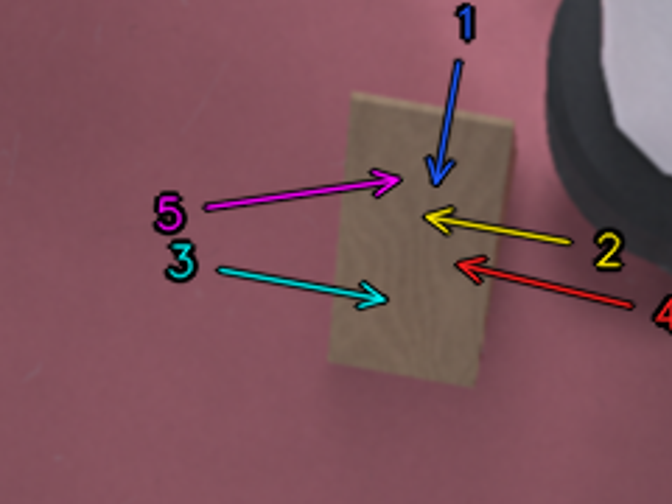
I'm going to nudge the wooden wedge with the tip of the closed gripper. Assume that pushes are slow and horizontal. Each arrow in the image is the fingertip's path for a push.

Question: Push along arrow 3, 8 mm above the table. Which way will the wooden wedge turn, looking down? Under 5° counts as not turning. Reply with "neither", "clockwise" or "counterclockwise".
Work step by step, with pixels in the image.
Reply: The push goes from (219, 270) to (383, 299).
In the image, it goes mostly right.
The center of mass is at (425, 215).
The push's line passes below the center of mass.
Pushing right, below the center of mass, turns it counterclockwise.
Answer: counterclockwise
